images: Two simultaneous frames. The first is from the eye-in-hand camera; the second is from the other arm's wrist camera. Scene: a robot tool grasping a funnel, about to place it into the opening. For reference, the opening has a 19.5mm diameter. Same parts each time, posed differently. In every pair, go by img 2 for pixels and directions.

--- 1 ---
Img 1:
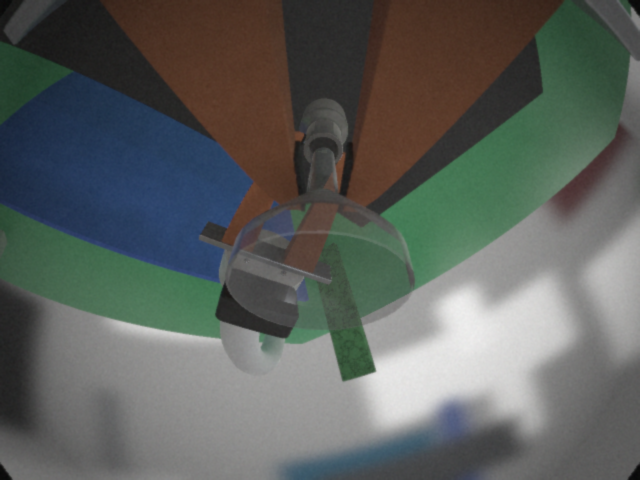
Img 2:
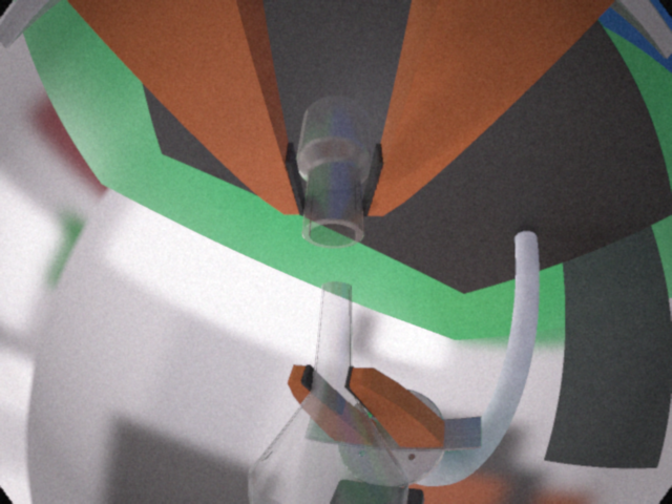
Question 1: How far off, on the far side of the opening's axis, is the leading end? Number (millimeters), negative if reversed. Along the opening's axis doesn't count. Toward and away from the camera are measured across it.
5

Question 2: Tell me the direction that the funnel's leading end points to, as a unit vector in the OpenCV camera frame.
[0.04, -0.89, 0.45]

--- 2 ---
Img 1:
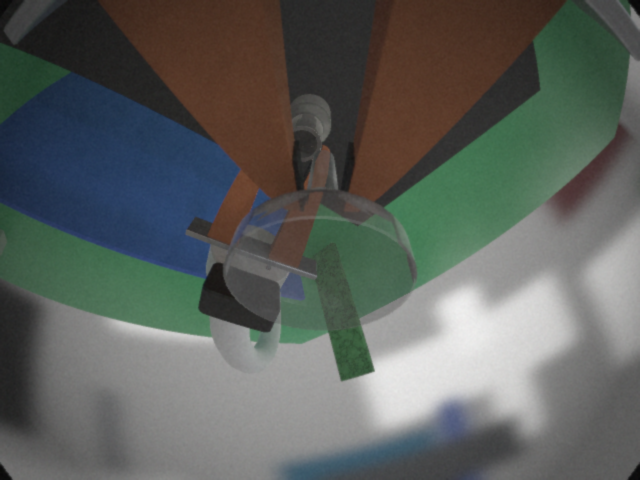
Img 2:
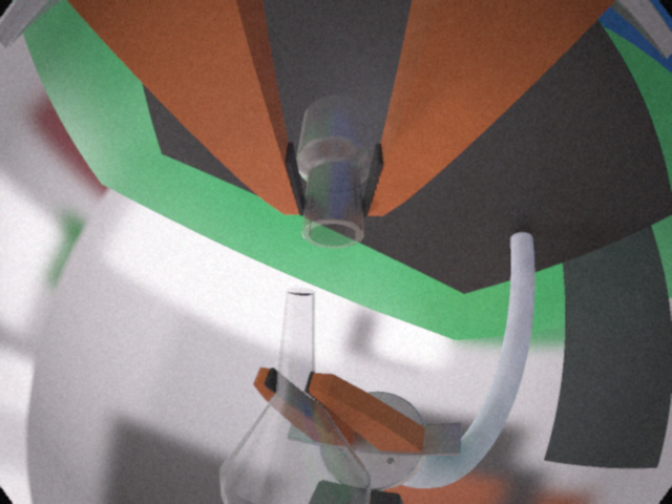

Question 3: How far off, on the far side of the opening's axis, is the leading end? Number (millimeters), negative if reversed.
7

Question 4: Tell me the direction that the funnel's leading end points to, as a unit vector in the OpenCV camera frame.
[0.02, -0.91, 0.41]

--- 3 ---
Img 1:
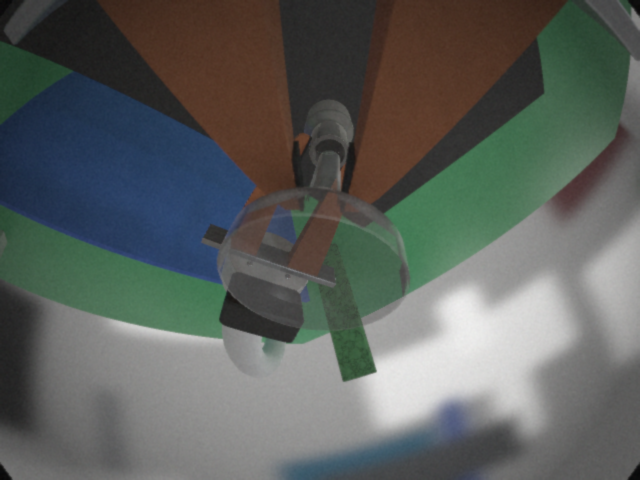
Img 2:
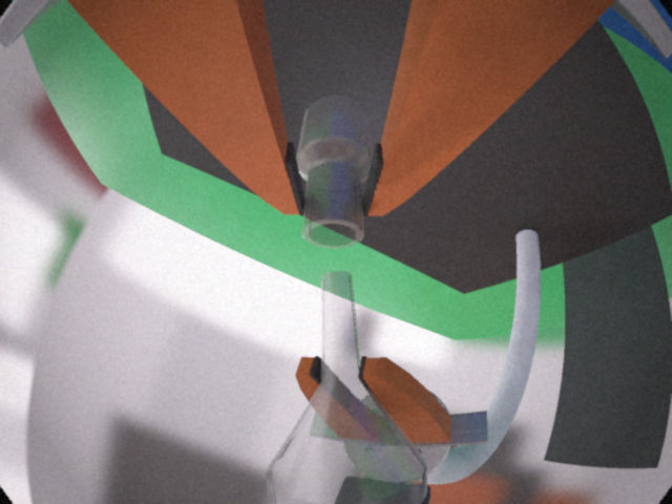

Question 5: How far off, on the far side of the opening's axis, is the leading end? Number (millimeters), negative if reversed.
3

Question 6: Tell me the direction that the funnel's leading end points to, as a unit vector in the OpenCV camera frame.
[-0.05, -0.90, 0.43]

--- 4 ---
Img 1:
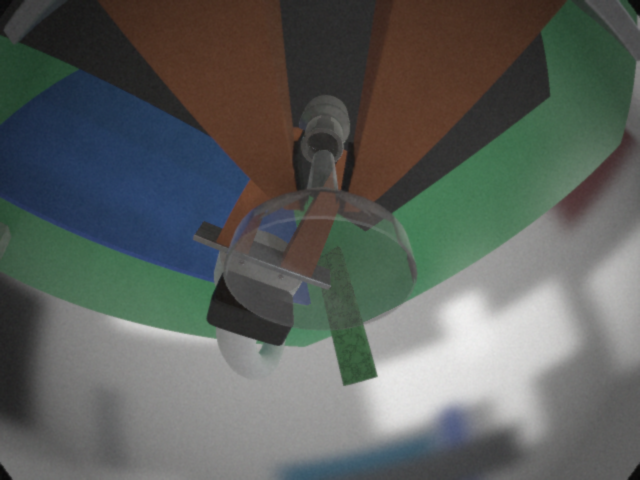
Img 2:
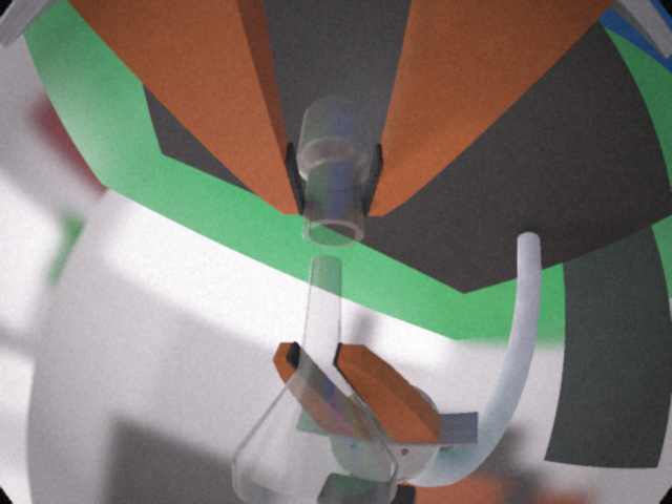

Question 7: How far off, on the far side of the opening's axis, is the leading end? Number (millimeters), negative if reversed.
-1

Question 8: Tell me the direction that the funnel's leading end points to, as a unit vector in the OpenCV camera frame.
[0.05, -0.91, 0.41]

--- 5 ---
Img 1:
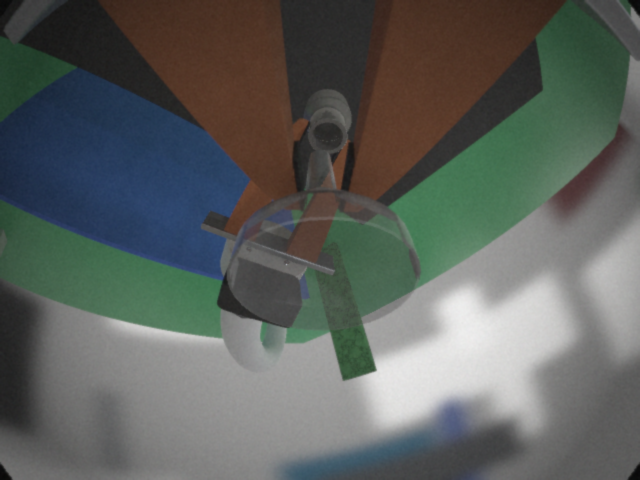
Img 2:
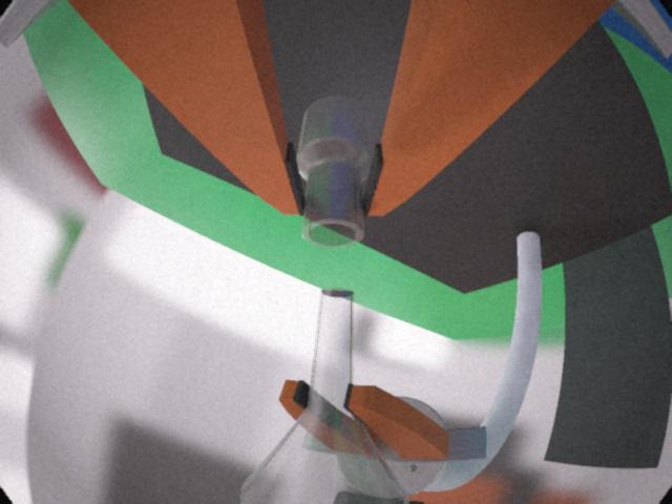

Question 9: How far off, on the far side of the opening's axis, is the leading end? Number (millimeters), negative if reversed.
-6

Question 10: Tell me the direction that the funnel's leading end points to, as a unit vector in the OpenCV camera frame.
[0.06, -0.92, 0.39]

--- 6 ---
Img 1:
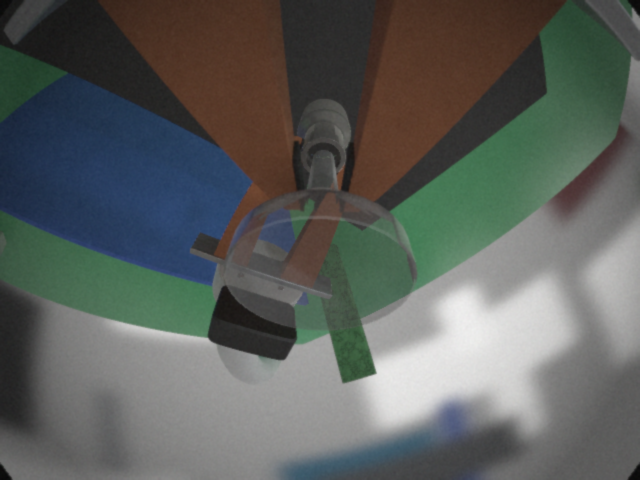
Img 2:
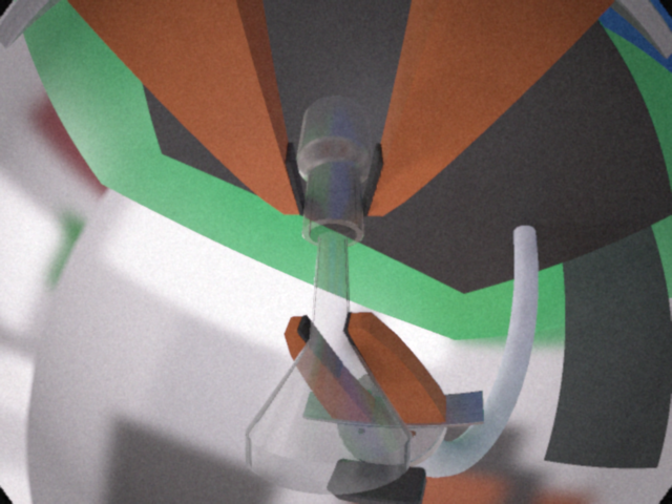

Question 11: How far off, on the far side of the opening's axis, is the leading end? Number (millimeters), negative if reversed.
0

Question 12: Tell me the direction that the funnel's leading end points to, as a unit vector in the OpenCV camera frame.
[0.02, -0.91, 0.41]
